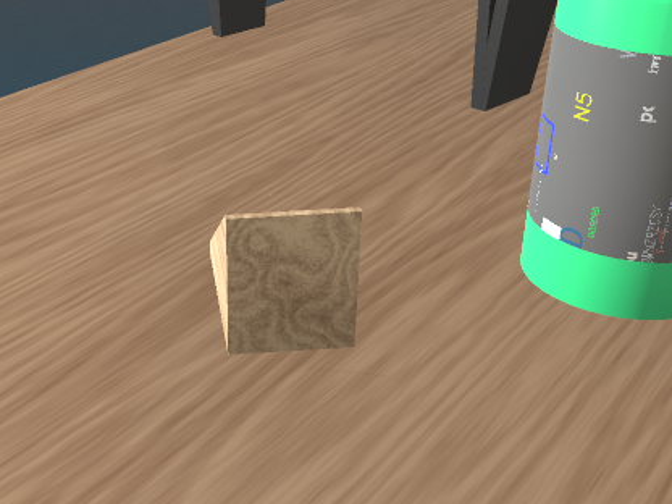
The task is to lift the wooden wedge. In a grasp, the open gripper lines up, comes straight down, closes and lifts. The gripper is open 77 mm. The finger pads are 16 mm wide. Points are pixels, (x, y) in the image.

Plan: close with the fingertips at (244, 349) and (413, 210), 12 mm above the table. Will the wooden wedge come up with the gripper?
No.
